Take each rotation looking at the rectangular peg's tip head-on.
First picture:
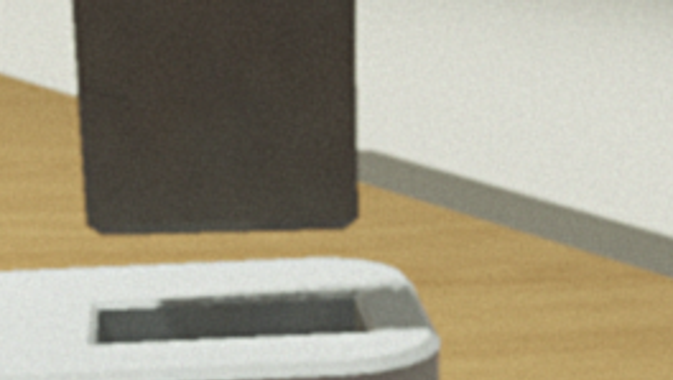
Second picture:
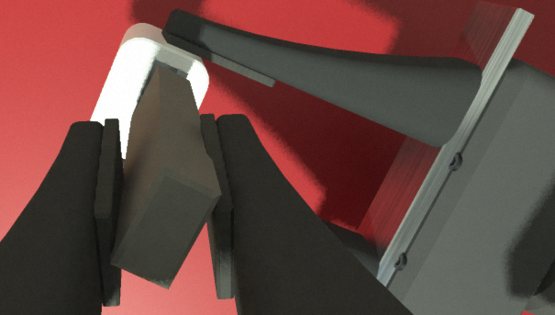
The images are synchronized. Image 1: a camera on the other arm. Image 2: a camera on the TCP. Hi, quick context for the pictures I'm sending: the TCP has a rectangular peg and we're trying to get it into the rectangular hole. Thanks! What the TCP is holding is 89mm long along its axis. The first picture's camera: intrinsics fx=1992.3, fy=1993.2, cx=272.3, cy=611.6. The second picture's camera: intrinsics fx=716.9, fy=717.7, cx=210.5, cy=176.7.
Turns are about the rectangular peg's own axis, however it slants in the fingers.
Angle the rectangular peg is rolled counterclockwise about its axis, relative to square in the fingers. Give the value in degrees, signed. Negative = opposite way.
30.0
